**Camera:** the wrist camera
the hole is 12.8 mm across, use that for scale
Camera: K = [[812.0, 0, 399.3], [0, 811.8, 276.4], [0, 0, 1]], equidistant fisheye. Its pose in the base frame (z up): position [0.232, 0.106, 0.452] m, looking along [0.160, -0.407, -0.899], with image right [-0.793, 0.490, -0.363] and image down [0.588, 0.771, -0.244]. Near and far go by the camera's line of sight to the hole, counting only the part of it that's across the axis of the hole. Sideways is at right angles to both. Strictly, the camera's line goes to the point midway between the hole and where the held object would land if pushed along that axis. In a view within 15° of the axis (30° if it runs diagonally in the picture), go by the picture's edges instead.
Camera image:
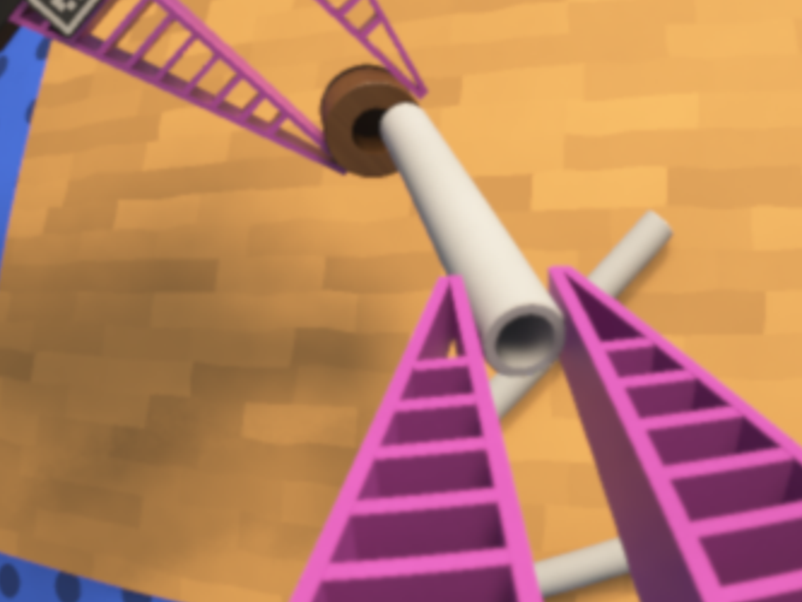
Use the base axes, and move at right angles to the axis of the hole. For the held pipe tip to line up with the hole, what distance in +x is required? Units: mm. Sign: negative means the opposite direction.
7.1
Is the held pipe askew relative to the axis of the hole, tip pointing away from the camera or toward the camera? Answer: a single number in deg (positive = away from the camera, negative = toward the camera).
0
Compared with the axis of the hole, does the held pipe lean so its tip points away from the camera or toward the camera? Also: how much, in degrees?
0°
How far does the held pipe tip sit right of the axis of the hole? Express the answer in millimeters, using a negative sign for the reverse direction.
7.1
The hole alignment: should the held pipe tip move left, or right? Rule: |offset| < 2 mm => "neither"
left
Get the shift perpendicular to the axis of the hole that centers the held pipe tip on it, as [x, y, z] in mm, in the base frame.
[7.1, -0.3, 0.4]
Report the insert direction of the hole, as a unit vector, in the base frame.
[0.00, -0.78, -0.63]
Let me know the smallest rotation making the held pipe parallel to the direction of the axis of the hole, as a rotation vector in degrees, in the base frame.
[0, 0, 0]
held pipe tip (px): (405, 127)
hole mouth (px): (375, 131)
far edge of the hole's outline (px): (386, 151)
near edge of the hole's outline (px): (364, 110)
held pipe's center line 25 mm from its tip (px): (423, 159)
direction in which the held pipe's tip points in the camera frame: [-0.15, -0.45, 0.88]
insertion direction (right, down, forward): [-0.15, -0.45, 0.88]
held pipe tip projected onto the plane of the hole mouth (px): (398, 115)
